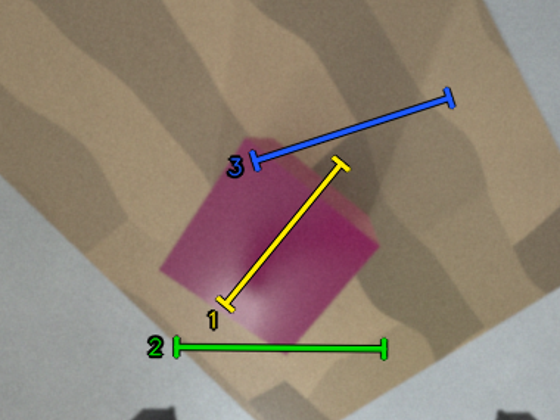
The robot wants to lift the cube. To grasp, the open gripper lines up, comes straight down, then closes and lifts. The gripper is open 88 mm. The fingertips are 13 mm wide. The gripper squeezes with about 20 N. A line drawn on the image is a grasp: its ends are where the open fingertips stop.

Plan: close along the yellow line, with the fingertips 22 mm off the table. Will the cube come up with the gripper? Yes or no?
Yes
